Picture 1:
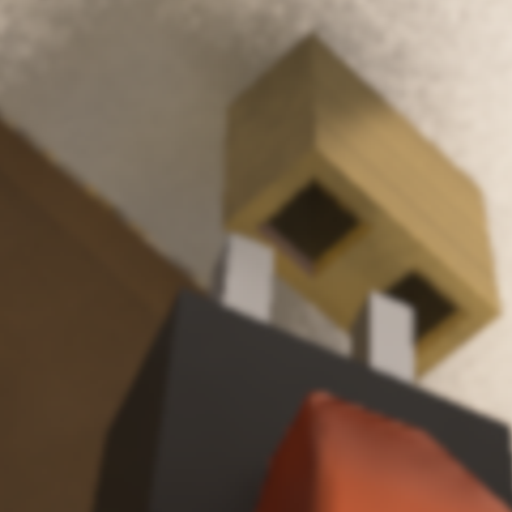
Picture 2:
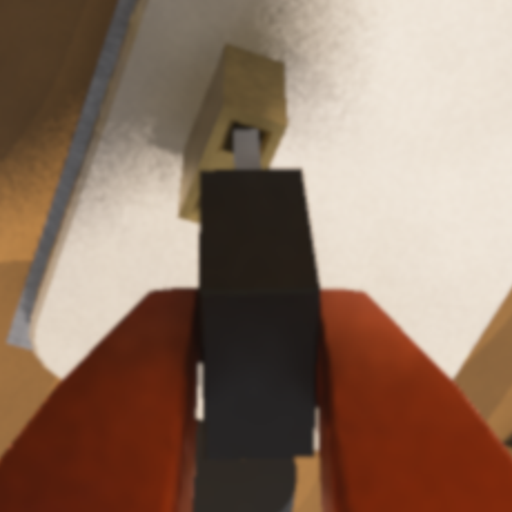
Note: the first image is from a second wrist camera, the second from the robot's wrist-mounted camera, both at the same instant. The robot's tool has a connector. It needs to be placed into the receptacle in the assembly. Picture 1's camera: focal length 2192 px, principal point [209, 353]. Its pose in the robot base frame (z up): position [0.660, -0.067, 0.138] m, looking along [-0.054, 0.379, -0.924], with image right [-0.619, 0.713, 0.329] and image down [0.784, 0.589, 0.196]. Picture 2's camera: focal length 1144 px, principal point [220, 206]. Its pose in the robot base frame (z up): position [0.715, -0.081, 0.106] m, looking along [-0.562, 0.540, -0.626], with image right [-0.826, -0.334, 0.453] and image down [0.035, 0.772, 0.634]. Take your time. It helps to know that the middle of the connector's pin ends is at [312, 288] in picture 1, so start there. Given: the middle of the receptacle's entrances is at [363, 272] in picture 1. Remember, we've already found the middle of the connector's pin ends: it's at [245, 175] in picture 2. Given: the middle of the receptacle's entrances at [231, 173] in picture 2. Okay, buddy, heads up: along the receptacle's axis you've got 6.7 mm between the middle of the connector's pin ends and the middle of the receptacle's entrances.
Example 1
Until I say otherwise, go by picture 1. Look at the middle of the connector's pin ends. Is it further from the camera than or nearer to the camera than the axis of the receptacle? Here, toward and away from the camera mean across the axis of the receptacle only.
Nearer
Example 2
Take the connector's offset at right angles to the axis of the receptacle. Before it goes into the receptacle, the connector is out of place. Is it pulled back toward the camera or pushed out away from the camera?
Pulled back
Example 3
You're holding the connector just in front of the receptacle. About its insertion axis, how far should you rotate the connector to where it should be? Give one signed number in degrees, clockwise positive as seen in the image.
+20°
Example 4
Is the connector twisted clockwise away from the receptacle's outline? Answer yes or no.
No
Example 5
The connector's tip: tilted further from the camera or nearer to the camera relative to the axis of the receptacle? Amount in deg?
Further, 3°
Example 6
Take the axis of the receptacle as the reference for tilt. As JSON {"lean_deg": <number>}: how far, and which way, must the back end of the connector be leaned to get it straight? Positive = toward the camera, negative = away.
{"lean_deg": -3}
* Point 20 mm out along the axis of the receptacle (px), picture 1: [378, 491]
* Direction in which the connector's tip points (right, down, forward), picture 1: [0.06, -0.52, 0.86]
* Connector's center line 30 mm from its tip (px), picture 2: [258, 366]
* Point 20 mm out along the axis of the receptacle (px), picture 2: [228, 289]
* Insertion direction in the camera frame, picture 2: [0.02, -0.57, 0.82]
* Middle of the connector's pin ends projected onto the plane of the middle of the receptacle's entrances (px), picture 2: [245, 140]
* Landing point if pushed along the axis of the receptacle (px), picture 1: [310, 223]
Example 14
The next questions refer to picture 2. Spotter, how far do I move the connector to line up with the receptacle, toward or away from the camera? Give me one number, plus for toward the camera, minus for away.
-4 mm
